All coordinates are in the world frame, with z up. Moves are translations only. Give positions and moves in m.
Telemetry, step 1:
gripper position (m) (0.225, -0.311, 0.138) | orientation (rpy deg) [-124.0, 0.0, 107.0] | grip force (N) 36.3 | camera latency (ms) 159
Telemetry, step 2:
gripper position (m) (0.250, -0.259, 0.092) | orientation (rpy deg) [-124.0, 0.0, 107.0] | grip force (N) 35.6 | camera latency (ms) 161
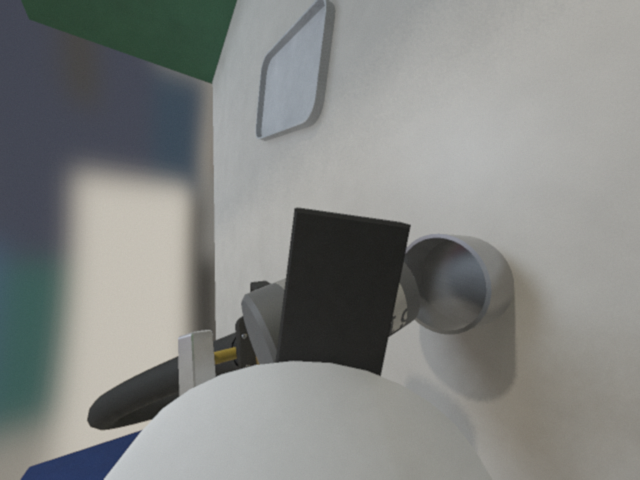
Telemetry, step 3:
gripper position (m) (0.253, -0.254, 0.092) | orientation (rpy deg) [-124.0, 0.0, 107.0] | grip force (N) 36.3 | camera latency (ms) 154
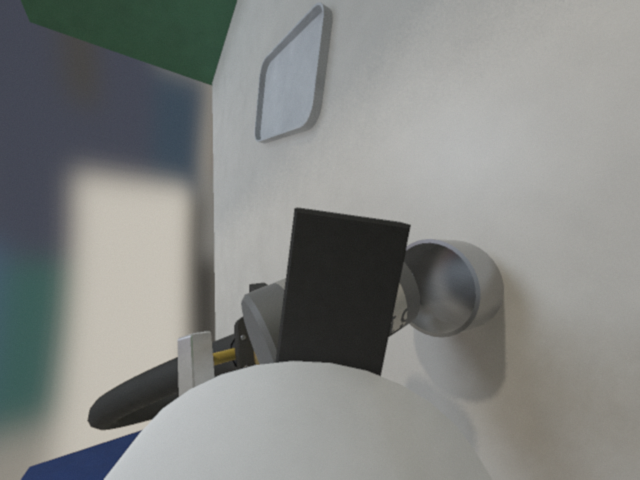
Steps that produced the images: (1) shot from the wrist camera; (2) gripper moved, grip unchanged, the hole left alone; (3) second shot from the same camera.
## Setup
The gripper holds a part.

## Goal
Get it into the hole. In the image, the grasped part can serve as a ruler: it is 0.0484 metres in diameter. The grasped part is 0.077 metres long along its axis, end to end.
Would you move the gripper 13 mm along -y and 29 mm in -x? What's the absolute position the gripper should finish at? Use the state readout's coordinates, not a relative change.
(0.224, -0.267, 0.092)

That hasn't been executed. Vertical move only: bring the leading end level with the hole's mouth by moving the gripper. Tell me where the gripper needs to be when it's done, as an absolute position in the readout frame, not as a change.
(0.253, -0.254, 0.067)

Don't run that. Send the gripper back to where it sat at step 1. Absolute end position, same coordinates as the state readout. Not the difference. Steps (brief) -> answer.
Now at (0.253, -0.254, 0.092)
Move by (-0.028, -0.057, 0.046)
x: 0.253 - 0.028 = 0.225
y: -0.254 - 0.057 = -0.311
z: 0.092 + 0.046 = 0.138
So: (0.225, -0.311, 0.138)
